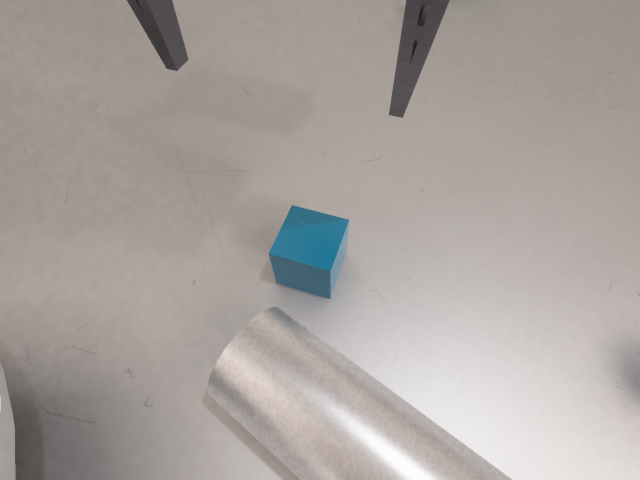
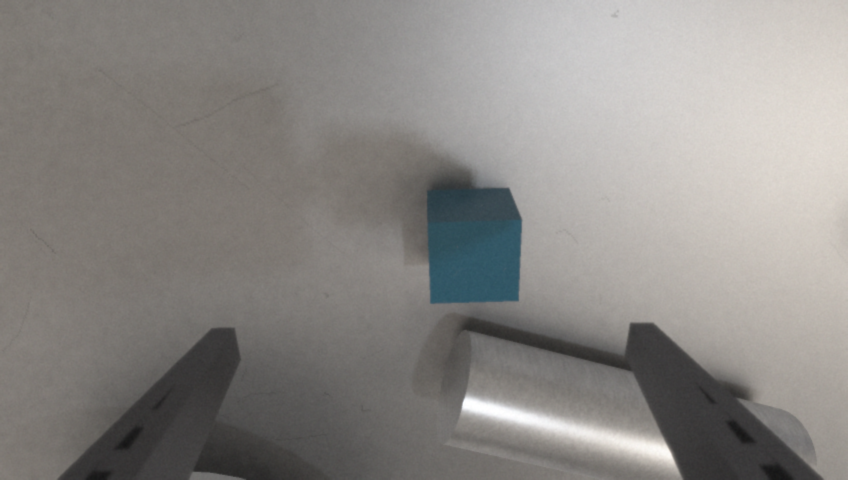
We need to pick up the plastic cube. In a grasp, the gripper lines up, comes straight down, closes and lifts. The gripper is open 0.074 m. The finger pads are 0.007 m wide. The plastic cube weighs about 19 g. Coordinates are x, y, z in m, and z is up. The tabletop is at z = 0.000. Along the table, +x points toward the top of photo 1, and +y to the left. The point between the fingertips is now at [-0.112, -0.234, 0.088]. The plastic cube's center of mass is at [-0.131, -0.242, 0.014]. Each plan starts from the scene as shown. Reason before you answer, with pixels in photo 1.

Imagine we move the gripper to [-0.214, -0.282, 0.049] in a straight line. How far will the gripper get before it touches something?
Path of the gripper's tip: [280, 85] to [454, 451]
Height above the table: 0.088 m to 0.049 m
Nothing is in the way.
Answer: All the way

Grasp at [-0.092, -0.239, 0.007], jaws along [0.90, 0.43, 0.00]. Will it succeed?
Open fingertips: [283, 156] and [339, 251]
Their height above the table: 0.007 m
Way in: a finger hits the plastic cube at [336, 236].
Answer: No

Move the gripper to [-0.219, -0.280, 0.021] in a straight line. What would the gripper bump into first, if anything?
Path of the gripper's tip: [280, 85] to [428, 477]
Height above the table: 0.088 m to 0.021 m
After 0.099 m, a finger hits the solid steel rod at [265, 338].
Answer: The solid steel rod
